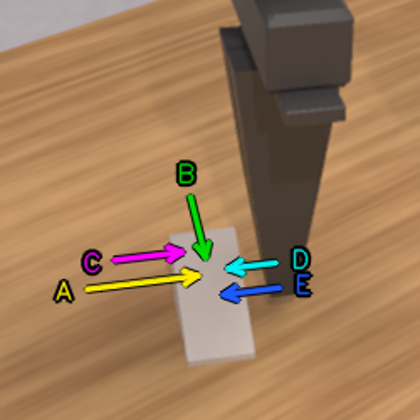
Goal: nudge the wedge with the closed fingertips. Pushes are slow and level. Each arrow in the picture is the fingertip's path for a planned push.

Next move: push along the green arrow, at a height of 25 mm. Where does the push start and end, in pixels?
From [190, 196] to [205, 257]

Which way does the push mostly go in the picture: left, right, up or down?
down

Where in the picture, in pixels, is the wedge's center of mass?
[209, 295]

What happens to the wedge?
It slides along with almost no turn.
